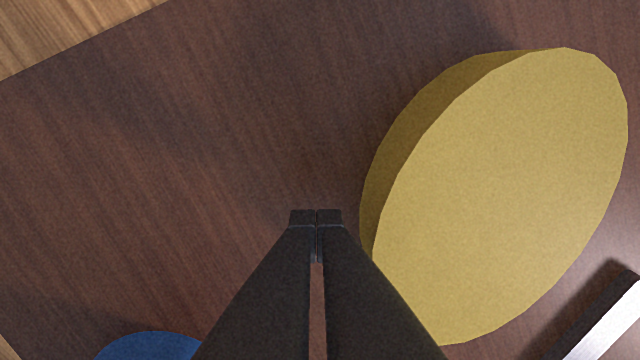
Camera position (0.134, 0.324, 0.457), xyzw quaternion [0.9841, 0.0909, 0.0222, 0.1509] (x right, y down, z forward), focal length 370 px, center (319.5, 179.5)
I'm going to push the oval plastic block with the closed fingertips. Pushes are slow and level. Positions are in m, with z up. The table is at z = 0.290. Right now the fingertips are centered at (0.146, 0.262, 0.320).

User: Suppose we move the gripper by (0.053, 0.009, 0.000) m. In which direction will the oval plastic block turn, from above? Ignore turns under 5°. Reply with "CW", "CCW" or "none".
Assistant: CCW

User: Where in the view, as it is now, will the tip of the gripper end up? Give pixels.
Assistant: (447, 227)

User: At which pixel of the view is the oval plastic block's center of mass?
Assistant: (469, 195)

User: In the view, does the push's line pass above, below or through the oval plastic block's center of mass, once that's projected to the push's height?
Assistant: Below it

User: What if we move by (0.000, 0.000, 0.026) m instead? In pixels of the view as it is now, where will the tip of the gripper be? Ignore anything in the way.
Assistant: (316, 259)

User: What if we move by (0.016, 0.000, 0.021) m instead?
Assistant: (359, 258)

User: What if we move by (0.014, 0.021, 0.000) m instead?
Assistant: (360, 183)

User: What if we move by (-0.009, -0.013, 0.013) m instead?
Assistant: (287, 267)
